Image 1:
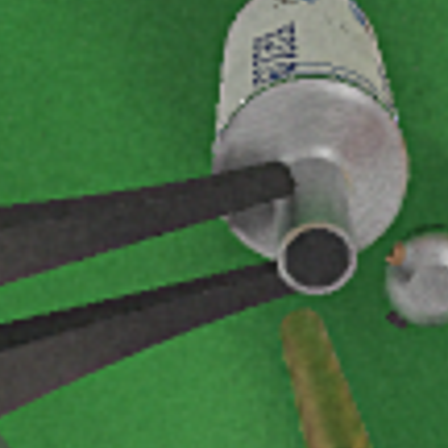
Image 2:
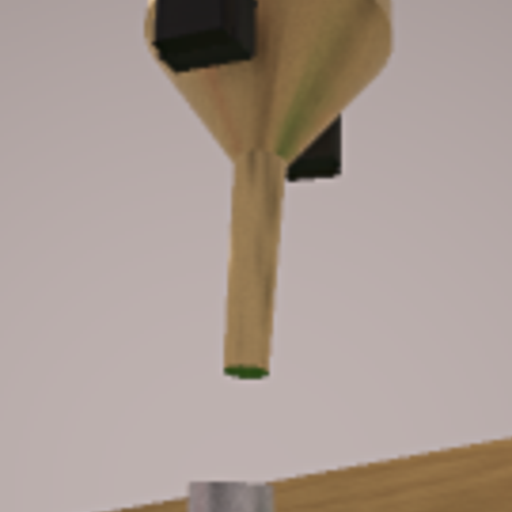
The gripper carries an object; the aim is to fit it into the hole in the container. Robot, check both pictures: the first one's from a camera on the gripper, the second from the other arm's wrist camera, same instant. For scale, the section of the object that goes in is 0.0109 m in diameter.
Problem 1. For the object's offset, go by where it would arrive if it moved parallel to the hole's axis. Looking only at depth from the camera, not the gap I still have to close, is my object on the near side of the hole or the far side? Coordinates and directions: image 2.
It's on the near side.

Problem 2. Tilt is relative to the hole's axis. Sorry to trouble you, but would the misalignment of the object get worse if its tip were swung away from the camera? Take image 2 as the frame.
No

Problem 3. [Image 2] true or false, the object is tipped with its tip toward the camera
true

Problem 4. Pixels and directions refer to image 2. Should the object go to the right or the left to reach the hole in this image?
The left

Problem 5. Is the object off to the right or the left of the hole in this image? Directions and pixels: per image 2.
The right

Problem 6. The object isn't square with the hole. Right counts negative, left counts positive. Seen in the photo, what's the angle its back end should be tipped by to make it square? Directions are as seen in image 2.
2°

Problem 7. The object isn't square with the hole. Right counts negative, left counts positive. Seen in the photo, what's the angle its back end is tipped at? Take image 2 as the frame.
-2°
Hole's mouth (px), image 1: [317, 259]
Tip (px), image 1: [301, 328]
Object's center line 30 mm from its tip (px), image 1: [329, 419]
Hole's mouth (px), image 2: [232, 484]
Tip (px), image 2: [245, 372]
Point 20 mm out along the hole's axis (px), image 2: [235, 382]
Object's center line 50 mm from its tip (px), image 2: [261, 147]
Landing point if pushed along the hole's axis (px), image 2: [242, 483]
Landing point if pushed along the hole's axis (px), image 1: [298, 274]
